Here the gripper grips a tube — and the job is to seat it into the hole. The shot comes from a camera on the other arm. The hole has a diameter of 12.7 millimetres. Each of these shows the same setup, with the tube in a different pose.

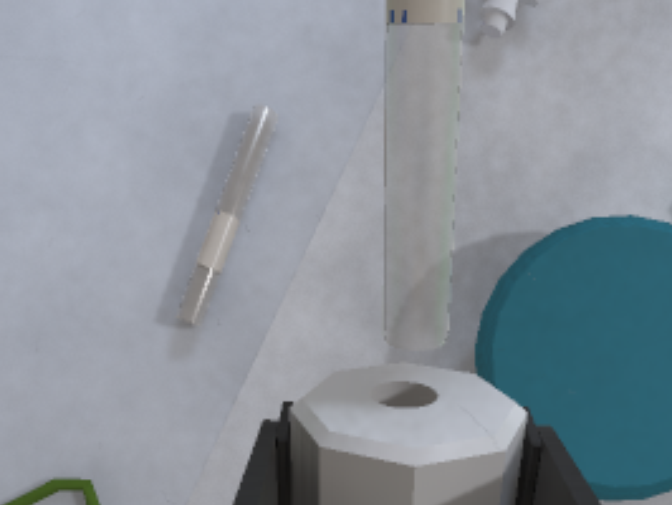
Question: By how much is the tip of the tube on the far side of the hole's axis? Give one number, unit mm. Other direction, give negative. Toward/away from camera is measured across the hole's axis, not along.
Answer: -1.0

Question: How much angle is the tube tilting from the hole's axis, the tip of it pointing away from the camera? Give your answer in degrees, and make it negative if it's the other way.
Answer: 1
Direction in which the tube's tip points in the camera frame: [0.01, 0.89, 0.46]

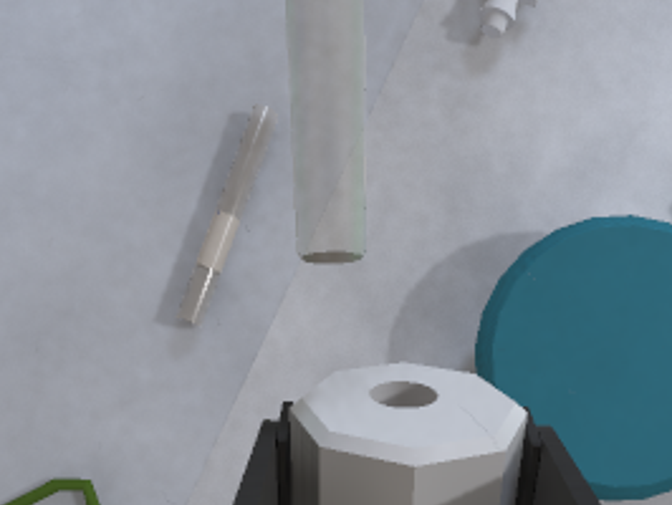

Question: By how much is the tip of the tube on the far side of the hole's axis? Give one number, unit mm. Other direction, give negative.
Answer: -3.3

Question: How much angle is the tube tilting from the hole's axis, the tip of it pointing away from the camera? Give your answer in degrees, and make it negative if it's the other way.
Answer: -2
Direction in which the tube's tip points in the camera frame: [0.02, 0.91, 0.42]

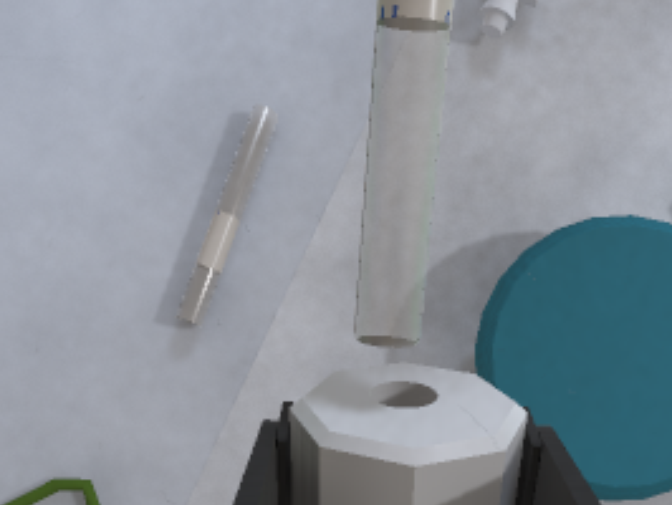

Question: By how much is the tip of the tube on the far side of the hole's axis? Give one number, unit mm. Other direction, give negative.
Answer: -3.2

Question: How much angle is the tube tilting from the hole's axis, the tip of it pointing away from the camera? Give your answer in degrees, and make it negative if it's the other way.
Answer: -8
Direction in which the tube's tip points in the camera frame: [-0.07, 0.94, 0.33]

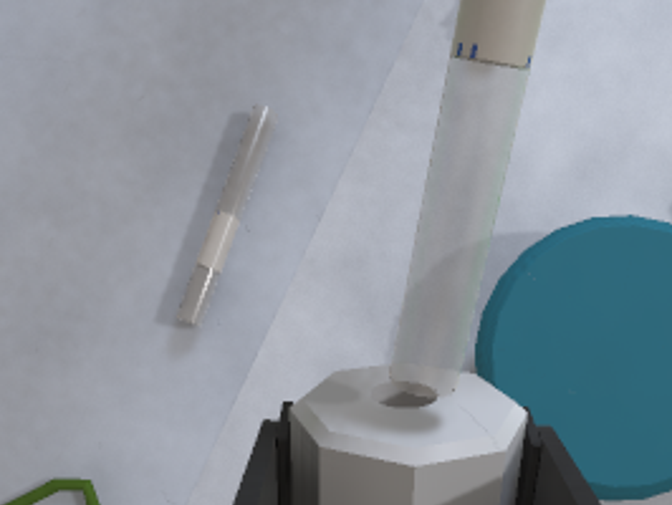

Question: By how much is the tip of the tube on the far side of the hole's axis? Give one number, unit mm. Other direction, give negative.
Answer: -11.0

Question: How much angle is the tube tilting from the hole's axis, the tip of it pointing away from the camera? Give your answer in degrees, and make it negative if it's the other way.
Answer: -3
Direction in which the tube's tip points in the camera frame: [-0.16, 0.89, 0.42]

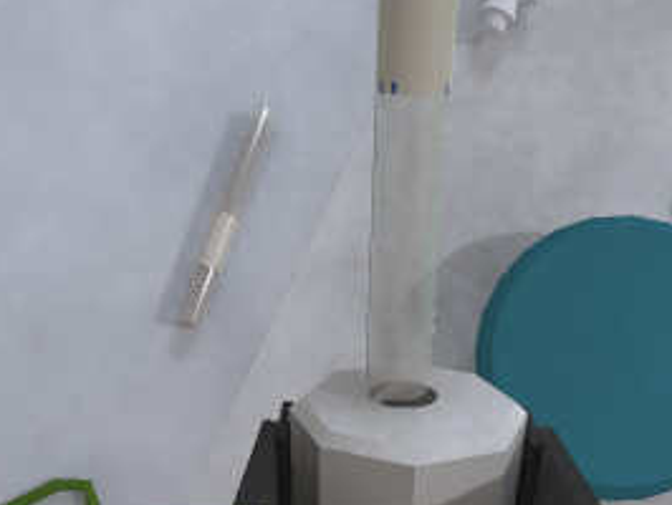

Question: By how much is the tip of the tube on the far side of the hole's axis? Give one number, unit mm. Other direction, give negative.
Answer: -1.0

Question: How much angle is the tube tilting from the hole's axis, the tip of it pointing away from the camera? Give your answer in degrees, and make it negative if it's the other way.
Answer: 2
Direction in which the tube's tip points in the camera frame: [-0.02, 0.88, 0.48]

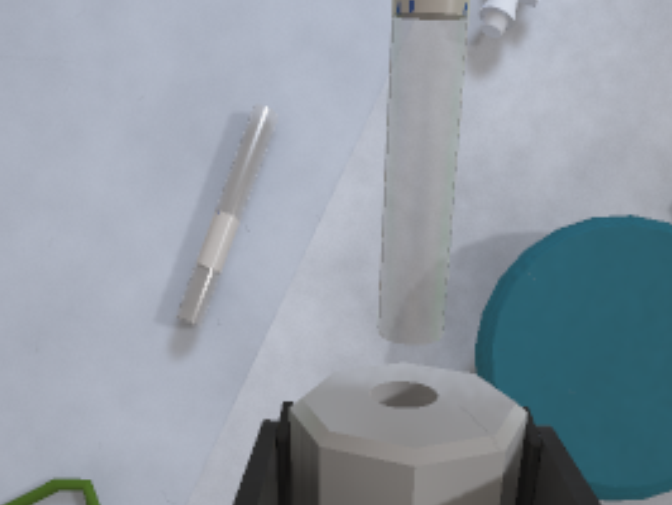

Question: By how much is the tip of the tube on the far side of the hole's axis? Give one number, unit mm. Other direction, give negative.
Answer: -1.6

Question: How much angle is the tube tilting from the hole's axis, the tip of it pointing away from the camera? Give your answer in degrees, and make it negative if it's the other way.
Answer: -3
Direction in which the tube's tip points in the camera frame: [-0.03, 0.91, 0.41]

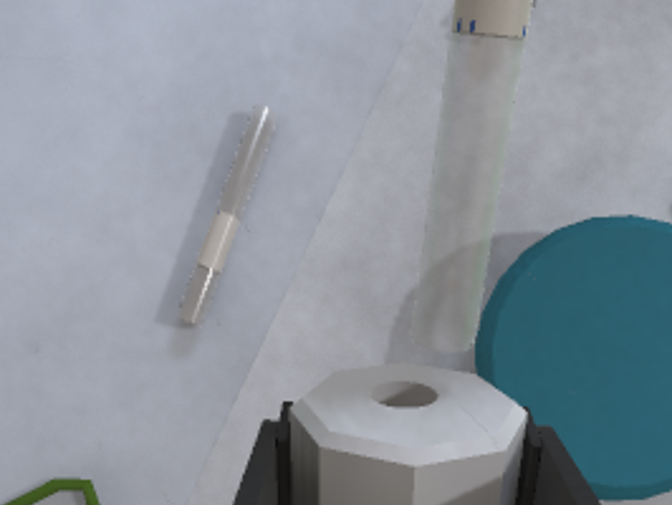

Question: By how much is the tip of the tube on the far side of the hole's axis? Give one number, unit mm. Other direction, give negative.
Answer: 2.2

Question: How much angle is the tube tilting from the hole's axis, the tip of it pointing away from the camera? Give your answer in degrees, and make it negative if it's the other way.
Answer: -1
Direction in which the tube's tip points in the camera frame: [-0.09, 0.89, 0.44]

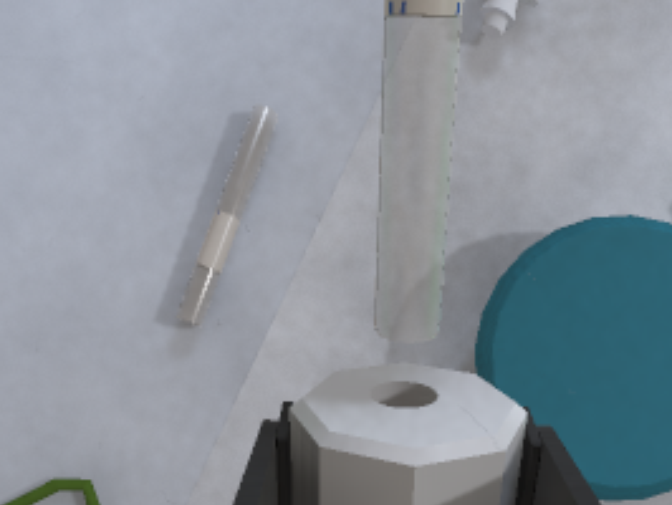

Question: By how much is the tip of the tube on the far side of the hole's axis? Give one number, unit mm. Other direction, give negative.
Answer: 0.0

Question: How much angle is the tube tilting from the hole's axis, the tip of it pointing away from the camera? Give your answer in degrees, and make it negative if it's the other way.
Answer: 0
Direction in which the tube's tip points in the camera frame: [-0.02, 0.89, 0.46]
